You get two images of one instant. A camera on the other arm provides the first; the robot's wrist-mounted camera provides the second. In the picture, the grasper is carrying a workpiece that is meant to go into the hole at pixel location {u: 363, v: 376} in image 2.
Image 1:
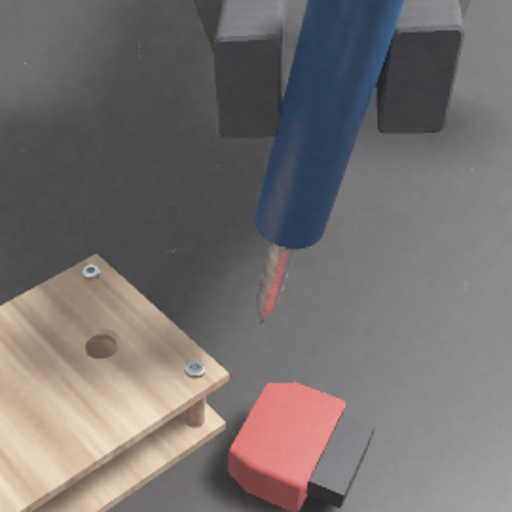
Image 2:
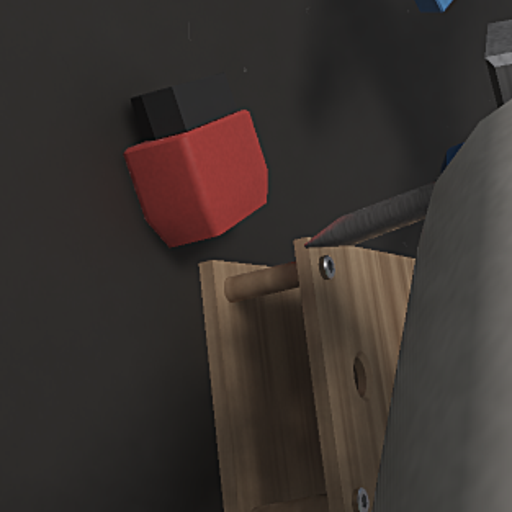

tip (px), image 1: (260, 322)
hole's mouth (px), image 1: (100, 343)
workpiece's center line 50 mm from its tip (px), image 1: (315, 135)
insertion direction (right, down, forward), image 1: [0.06, 0.60, 0.80]
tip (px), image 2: (305, 246)
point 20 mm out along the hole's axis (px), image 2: (460, 355)
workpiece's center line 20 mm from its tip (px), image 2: (411, 206)
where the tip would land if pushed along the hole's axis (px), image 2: (278, 252)
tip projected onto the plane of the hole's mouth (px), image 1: (258, 337)
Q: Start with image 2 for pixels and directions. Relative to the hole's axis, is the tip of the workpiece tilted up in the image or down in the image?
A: down
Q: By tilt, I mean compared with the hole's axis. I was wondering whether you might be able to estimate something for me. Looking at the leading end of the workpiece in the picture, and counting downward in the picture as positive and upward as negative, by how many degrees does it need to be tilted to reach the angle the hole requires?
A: -6°
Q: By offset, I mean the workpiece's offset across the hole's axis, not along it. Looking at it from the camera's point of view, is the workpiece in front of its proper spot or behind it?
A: front
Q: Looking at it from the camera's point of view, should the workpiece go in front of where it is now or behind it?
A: behind
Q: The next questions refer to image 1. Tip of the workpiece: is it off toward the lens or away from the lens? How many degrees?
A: Away from the lens, 2°
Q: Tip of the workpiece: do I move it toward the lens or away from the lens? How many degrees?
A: Toward the lens, 2°
